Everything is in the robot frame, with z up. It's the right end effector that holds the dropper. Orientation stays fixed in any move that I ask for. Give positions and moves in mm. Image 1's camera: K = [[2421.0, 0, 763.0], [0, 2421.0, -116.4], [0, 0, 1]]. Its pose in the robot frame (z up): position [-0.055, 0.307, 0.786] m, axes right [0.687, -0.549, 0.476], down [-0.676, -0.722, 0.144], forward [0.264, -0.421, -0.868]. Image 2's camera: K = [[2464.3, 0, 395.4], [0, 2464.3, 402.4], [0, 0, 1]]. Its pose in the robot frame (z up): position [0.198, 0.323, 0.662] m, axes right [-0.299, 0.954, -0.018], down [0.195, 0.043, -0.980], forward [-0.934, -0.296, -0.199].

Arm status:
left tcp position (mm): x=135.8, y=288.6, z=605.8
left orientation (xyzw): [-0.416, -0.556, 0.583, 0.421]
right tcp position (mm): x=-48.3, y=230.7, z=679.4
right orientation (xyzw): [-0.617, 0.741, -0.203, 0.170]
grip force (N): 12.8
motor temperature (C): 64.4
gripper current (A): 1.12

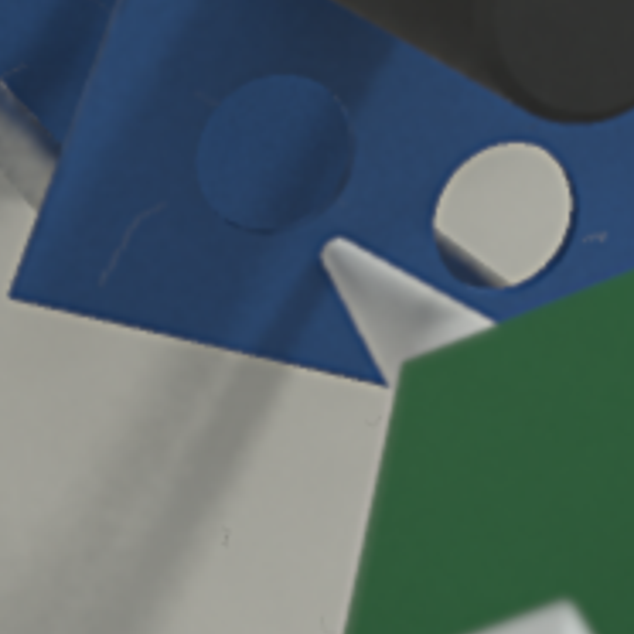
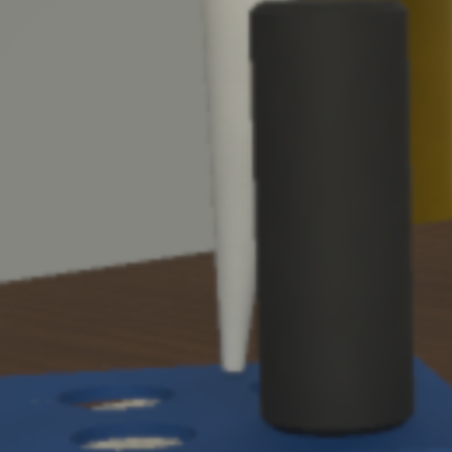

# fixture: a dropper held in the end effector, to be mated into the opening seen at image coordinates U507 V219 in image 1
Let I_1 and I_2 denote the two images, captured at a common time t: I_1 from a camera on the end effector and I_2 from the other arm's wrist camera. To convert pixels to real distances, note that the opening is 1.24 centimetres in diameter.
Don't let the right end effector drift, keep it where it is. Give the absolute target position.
x=-48.3, y=230.7, z=679.4
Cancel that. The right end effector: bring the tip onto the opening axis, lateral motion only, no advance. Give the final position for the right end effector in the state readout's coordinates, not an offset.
x=-36.8, y=221.9, z=679.4
